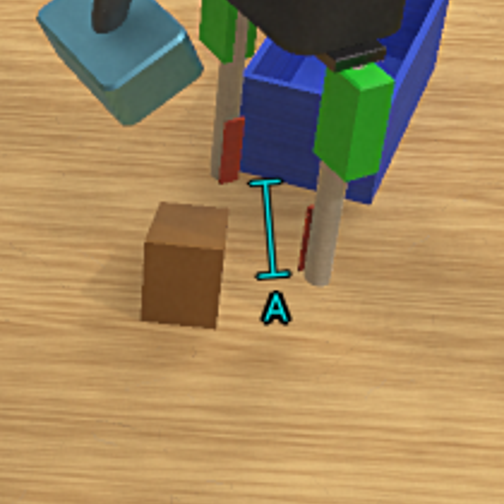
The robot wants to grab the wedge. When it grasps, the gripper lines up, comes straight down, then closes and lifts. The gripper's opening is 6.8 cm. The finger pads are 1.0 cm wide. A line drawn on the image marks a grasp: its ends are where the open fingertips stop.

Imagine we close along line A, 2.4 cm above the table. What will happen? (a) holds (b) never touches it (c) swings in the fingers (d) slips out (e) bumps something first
b
